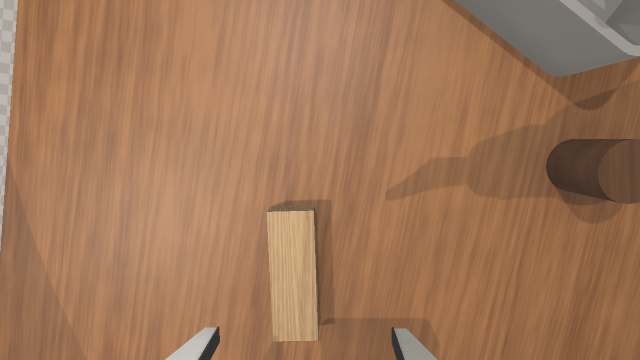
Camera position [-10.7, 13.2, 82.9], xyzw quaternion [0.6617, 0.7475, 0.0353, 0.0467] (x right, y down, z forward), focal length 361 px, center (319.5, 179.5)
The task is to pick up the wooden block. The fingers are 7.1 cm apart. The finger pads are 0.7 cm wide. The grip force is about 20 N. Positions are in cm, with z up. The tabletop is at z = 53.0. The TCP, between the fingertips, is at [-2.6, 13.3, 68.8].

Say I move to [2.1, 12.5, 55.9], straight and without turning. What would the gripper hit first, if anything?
Nothing

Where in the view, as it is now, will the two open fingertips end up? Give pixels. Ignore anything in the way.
[253, 300] and [344, 300]

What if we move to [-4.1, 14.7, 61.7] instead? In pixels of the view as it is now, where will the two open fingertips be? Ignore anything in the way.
[281, 249] and [399, 249]

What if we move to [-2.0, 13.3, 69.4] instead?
[214, 354] and [392, 355]

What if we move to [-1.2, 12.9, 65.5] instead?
[230, 323] and [370, 324]

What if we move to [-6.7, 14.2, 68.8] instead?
[251, 239] and [429, 239]

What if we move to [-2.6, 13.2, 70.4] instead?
[204, 356] and [396, 357]

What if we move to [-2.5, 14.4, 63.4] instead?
[268, 287] and [395, 287]

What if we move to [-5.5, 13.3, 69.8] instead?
[218, 276] and [407, 277]
